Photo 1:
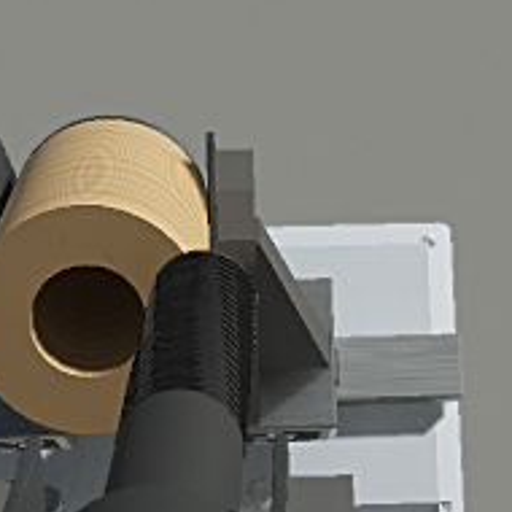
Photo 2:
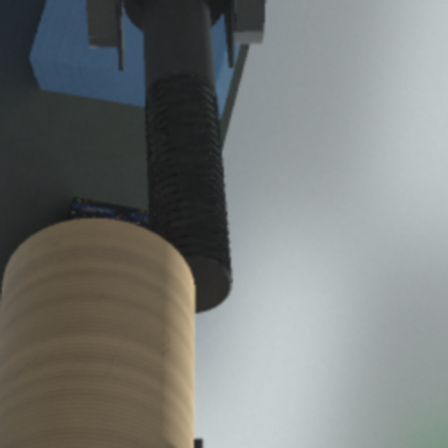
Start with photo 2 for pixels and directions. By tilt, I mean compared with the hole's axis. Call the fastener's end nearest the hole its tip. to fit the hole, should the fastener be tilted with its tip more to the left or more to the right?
left
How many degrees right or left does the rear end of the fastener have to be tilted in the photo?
3° right.
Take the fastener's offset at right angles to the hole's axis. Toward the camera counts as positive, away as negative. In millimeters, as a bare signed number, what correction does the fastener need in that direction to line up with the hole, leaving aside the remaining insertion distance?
2
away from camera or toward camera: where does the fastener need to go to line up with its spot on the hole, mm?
toward camera, 2 mm
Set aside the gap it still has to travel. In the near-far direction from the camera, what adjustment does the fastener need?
Move it nearer the camera.
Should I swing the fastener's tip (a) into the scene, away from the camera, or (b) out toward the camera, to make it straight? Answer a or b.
b
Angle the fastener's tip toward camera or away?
toward
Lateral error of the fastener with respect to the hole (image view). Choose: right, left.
Right
